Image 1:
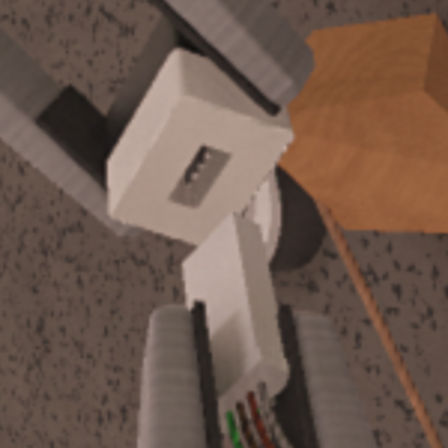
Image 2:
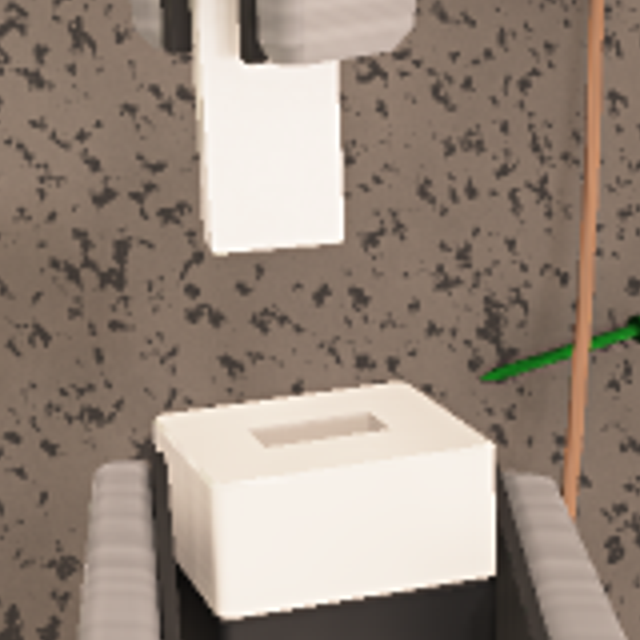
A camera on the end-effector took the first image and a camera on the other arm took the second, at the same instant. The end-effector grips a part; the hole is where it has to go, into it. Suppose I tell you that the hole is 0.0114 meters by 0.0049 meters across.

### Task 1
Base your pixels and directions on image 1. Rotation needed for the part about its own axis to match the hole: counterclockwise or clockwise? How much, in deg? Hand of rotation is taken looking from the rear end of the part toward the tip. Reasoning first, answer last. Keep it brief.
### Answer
Across its tip, its midline runs from (206,236) to (234,249)
Matched to the hole, that would run from (205,238) to (236,248)
So it's rolled about 10° clockwise
So: counterclockwise, 10 degrees

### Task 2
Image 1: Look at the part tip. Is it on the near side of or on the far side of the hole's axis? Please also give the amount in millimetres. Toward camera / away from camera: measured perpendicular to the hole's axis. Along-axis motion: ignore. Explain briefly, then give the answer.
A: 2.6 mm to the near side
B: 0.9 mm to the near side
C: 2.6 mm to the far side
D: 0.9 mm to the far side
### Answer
Image 1: tip at (220,243), hole at (199,177)
Image 2: tip at (273,242), hole at (317,429)
Let g be the gap along the axis, d the offset away from image 1's camera, and s the offset to the right in image 1
s ≈ 1.7 mm
In image 1 it looks 8.9 mm out along the axis: 0.65 g + 0.76 d - 0.01 s = 8.9
In image 2 it looks 15.4 mm out along the axis: 0.94 g + 0.28 d + 0.21 s = 15.4
Solving: g = 16.8 mm, d = -2.6 mm
So: A

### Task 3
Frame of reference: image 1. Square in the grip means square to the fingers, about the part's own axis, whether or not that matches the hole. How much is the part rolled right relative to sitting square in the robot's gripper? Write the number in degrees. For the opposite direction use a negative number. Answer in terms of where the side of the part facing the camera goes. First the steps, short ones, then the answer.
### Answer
Across its tip, its midline runs from (206,236) to (234,249)
Square in the fingers, that would run from (203,242) to (237,243)
So it's rolled about 29° right
So: +29

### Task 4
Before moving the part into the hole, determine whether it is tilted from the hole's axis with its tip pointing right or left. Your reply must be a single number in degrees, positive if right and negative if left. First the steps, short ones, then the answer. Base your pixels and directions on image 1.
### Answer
Tip at (220,243)
20 mm back along its center line: (238,358)
If it were straight, that would be at (237,359)
The difference has a component of 1.3 px right
At about 8.48 px/mm, that's 1.3 / 8.48 = 0.2 mm
Its rear end leans asin(0.2 / 20) = 1° that way, so its tip points left
So: -1
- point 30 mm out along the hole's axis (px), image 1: (219,333)
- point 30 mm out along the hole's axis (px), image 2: (305,85)
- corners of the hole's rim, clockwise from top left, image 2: (244,428), (368,411), (391,429), (264,447)
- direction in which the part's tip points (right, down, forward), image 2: [0.08, 0.98, 0.20]
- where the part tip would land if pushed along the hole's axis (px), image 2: (281,434)
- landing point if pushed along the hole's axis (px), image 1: (208,160)
